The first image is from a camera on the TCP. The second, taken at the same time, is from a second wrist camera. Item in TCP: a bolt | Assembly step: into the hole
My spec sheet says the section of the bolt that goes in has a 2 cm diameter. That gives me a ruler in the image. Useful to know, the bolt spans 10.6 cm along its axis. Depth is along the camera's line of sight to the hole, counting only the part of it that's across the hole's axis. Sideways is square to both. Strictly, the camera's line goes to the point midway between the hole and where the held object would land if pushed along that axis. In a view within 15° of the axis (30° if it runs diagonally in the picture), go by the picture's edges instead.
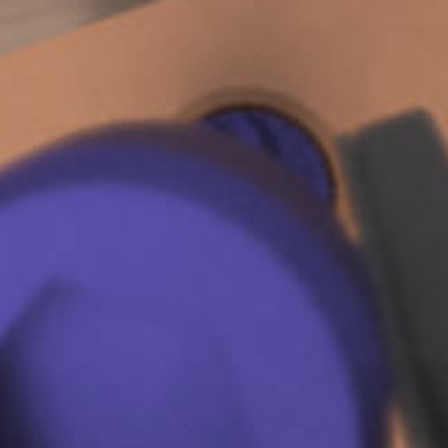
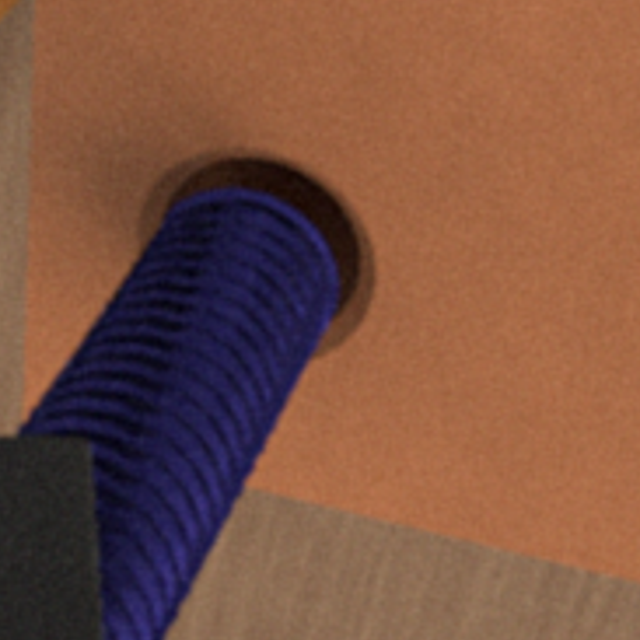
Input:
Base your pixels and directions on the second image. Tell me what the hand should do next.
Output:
It's lined up and straight, so slide it straight in.
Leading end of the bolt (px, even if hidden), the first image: (244, 199)
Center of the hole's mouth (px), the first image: (246, 196)
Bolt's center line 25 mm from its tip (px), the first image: (226, 230)
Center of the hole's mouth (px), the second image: (253, 259)
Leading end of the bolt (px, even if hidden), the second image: (246, 271)
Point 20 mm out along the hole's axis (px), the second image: (193, 359)
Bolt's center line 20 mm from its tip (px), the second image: (184, 373)
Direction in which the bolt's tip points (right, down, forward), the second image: [0.39, -0.50, 0.77]
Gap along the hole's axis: 2.6 mm
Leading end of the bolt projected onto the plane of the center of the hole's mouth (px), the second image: (253, 258)
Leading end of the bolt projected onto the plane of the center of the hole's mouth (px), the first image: (246, 196)
